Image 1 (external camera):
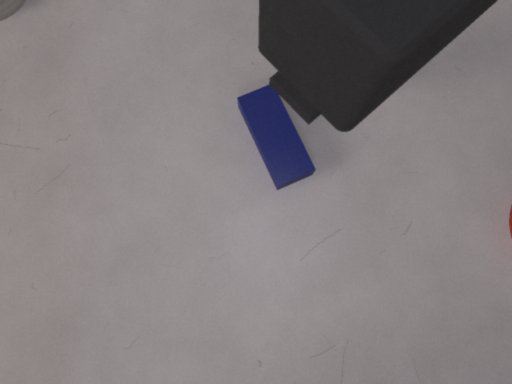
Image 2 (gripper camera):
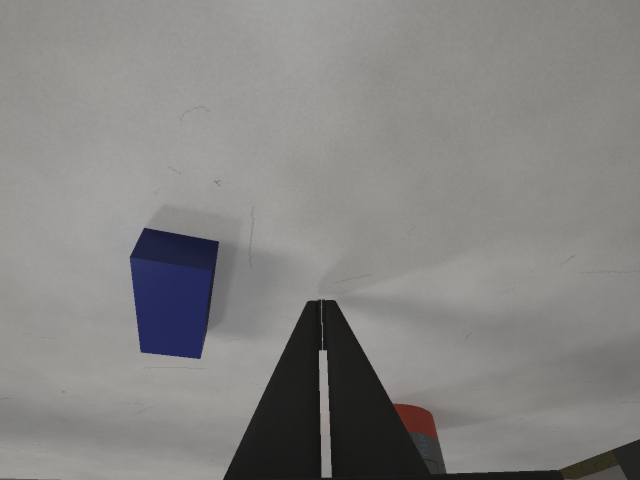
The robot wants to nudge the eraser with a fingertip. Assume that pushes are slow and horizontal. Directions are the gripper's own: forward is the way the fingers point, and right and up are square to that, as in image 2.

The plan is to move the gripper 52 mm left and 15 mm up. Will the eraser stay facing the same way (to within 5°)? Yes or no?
No

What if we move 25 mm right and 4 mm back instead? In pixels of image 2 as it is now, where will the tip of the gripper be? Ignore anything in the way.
[392, 312]
